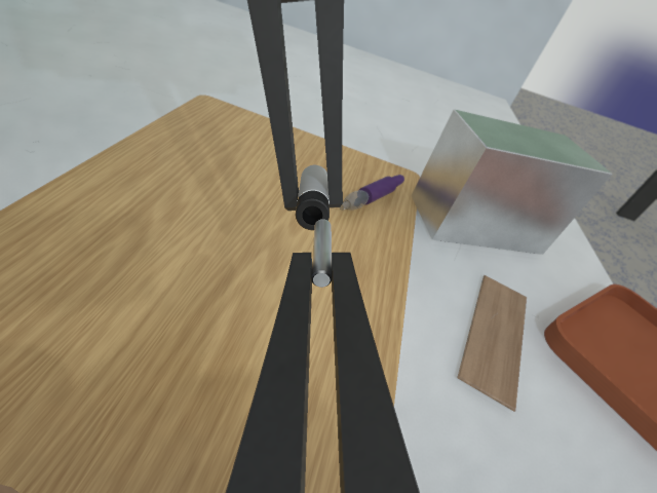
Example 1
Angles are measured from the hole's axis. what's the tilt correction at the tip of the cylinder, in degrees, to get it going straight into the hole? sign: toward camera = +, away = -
-1.7°
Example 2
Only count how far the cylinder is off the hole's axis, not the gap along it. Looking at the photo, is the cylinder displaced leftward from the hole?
No
